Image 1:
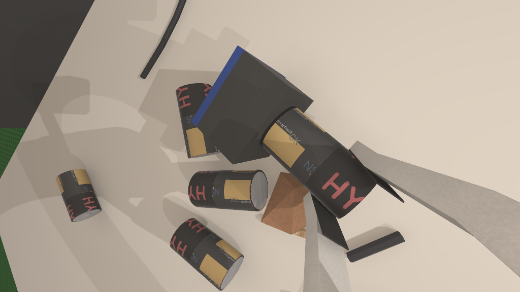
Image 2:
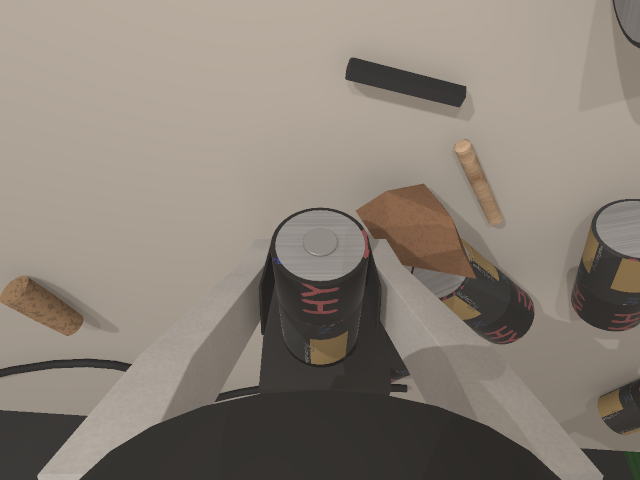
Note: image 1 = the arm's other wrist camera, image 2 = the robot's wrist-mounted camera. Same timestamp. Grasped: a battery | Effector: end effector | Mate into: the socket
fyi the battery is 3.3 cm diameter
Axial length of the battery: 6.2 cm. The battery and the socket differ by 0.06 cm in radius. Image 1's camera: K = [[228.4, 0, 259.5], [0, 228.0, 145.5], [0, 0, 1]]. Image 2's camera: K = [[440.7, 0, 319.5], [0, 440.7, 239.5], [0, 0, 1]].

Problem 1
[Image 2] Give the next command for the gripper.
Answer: It's lined up and straight, so guide it straight in.
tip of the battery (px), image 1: (280, 128)
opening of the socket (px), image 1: (278, 127)
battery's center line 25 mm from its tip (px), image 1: (310, 154)
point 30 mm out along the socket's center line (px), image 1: (314, 159)
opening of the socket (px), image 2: (321, 330)
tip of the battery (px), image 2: (320, 329)
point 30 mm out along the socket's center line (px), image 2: (321, 294)
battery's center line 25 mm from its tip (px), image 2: (320, 299)
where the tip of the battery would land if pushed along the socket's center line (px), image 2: (320, 330)
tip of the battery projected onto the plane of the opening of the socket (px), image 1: (279, 127)
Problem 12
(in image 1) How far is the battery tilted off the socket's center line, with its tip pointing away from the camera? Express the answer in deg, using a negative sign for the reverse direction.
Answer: 0
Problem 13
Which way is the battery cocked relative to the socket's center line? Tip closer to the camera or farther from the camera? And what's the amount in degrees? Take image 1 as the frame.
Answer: 0 degrees
